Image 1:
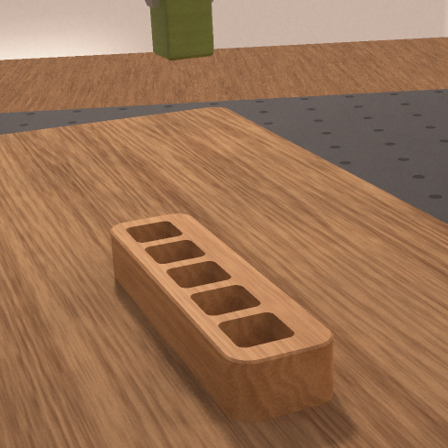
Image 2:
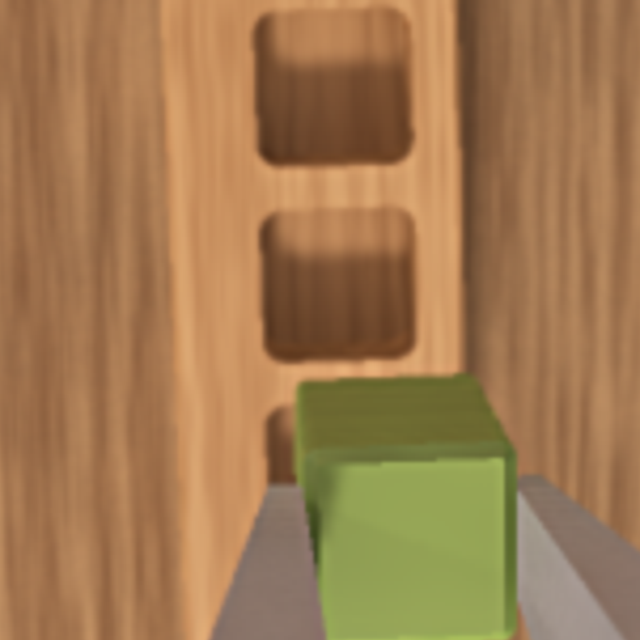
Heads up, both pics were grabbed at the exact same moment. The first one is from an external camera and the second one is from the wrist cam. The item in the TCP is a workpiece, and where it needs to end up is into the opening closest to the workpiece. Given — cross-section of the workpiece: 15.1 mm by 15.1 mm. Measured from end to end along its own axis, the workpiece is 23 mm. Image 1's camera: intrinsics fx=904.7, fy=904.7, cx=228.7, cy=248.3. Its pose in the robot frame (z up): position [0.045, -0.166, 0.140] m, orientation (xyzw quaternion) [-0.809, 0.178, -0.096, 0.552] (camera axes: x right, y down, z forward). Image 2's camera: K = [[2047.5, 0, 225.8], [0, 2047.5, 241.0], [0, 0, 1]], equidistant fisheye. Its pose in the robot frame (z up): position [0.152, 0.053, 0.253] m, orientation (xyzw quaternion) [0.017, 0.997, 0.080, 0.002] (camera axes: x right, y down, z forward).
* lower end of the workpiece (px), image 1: (183, 55)
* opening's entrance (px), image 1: (198, 274)
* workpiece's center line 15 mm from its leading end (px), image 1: (180, 5)
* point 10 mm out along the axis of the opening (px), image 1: (196, 246)
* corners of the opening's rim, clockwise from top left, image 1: (163, 269), (213, 259), (233, 278), (182, 289)
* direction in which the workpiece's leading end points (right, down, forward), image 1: [0.04, 0.93, 0.37]
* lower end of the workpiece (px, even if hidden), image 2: (387, 463)
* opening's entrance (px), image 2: (339, 285)
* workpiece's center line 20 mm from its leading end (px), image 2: (408, 537)
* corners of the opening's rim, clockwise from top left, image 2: (258, 210), (415, 205), (418, 359), (263, 364)
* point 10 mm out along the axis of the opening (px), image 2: (343, 301)
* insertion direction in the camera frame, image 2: [0.00, -0.16, 0.99]
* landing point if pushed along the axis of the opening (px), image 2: (340, 296)
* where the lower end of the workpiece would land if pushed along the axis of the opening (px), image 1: (196, 272)

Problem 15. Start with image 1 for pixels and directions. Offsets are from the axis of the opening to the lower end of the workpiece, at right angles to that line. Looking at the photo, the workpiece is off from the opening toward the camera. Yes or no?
No

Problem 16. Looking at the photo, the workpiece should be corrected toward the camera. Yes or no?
Yes

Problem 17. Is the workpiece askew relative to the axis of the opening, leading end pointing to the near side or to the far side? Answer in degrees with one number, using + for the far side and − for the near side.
0

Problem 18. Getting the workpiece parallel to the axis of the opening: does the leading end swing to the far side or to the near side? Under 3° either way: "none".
none
